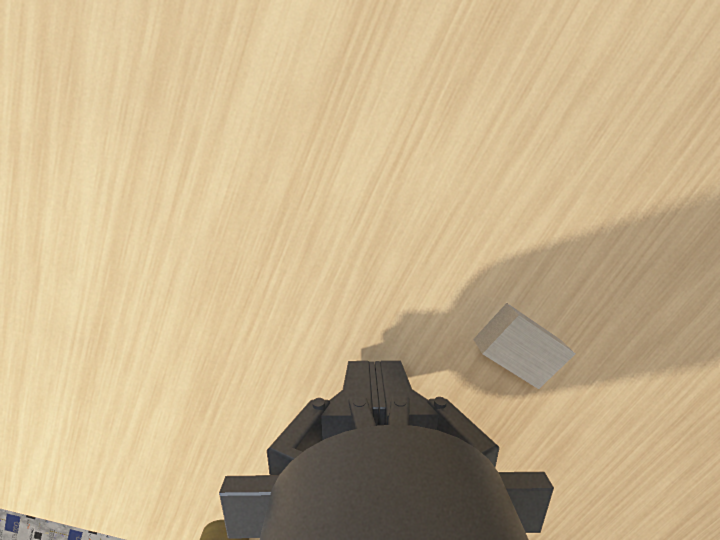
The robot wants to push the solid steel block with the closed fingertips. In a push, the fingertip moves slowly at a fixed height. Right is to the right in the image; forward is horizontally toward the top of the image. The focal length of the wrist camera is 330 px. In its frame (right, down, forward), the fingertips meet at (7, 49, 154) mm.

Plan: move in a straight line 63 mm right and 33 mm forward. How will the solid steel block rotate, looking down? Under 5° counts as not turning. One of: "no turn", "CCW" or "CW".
CW
